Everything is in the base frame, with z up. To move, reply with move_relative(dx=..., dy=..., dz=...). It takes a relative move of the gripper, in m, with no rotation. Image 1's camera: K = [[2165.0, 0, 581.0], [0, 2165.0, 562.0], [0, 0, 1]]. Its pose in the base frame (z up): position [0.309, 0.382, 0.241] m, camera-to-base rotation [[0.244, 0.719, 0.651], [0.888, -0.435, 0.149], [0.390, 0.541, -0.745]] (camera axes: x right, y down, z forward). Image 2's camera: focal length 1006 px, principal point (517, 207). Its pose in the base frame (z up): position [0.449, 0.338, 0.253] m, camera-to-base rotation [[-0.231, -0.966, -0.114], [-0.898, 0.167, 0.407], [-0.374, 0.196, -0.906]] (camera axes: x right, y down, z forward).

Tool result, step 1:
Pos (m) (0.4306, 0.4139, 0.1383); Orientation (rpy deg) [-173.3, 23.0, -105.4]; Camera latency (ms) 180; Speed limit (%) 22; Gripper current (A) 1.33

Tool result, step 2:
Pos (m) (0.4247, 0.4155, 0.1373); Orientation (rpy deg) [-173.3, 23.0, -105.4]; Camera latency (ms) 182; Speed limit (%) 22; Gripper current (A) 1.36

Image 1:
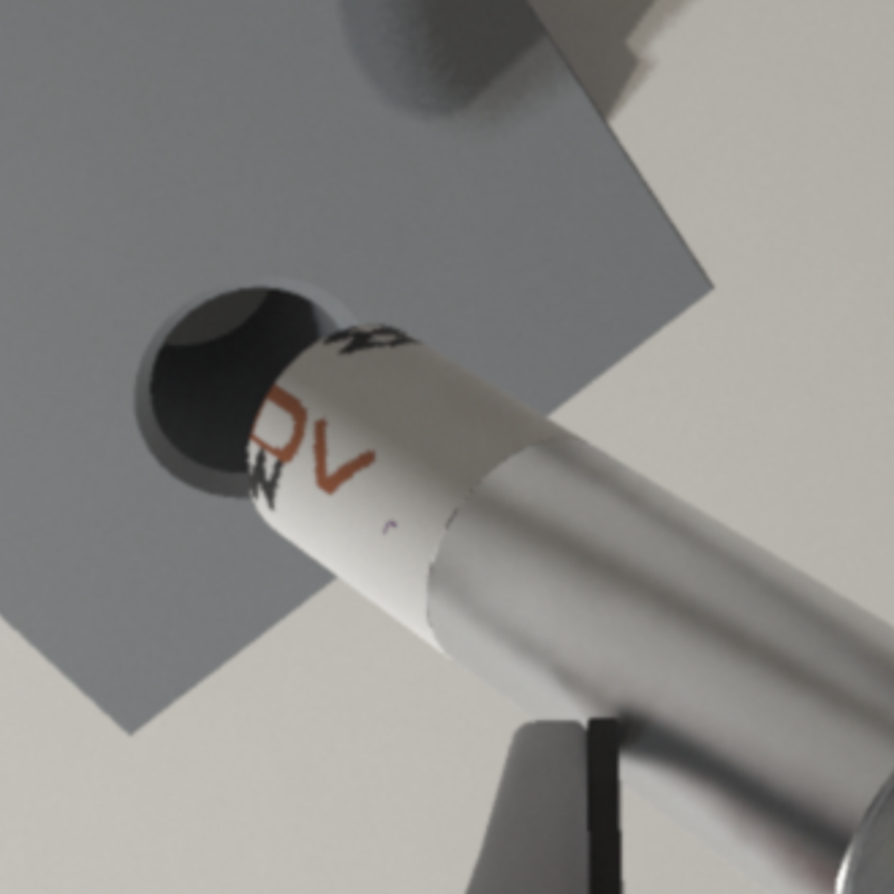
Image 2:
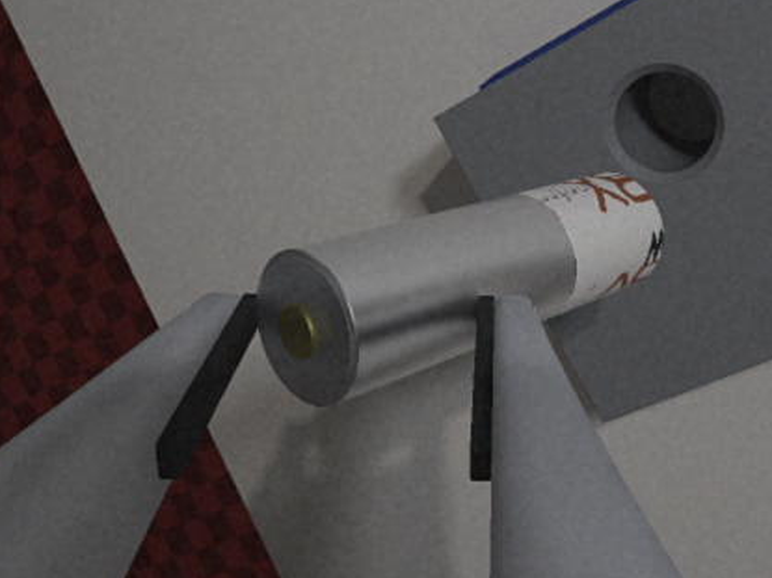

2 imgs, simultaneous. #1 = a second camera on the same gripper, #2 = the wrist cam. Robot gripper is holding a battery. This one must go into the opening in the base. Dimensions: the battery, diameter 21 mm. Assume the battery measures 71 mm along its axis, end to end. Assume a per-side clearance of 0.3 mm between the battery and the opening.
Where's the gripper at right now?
(0.4247, 0.4155, 0.1373)
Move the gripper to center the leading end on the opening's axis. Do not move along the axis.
move_relative(dx=0.0117, dy=-0.0042, dz=0.0008)
